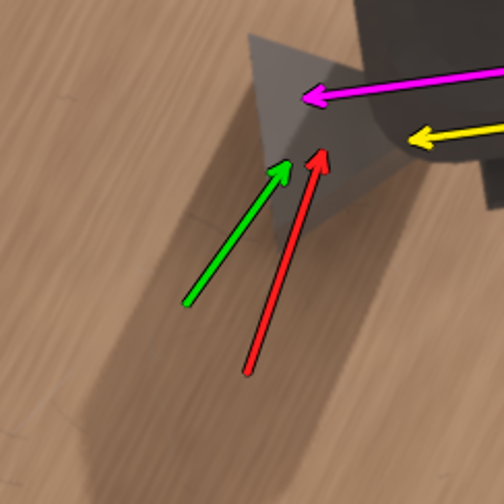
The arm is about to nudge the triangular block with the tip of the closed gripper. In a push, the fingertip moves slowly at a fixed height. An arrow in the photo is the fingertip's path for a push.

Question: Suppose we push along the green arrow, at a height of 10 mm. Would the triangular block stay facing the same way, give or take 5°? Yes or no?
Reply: Yes
